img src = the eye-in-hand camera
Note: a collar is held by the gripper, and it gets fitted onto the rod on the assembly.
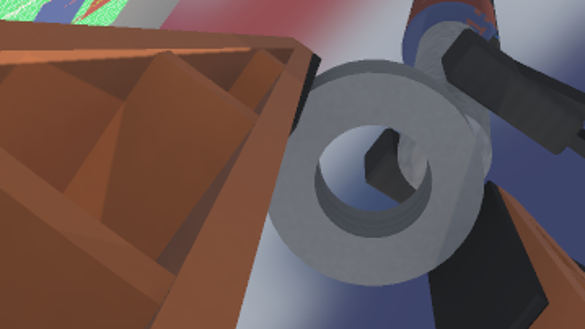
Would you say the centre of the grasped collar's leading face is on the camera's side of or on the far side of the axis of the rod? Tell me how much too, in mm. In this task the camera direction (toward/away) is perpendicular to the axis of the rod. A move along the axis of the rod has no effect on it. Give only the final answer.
2 mm to the camera's side
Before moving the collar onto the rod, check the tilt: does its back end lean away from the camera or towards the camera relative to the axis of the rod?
towards
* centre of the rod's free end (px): (444, 160)
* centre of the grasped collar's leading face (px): (373, 159)
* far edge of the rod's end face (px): (439, 189)
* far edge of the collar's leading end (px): (359, 254)
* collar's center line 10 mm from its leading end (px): (373, 182)
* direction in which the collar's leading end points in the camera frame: [0.00, -0.14, 0.99]
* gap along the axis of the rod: 8 mm
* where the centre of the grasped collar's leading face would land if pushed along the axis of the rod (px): (379, 138)
